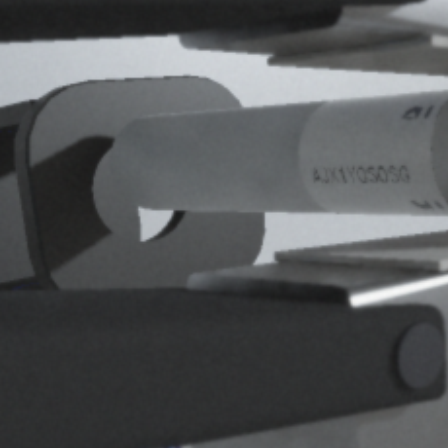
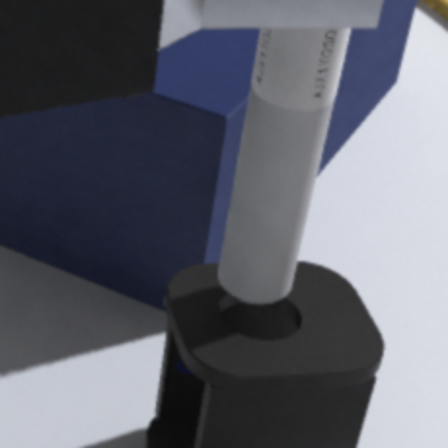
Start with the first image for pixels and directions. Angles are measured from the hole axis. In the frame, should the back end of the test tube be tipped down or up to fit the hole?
up

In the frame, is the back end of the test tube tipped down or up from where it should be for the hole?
down

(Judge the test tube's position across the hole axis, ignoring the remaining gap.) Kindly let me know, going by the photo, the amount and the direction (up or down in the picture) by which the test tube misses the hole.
Up, 3.9 mm

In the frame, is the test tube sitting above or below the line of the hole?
Above

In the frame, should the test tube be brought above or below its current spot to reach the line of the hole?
Below

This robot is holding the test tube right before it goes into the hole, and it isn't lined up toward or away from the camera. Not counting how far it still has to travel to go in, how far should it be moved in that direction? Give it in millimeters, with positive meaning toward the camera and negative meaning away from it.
-0.9 mm
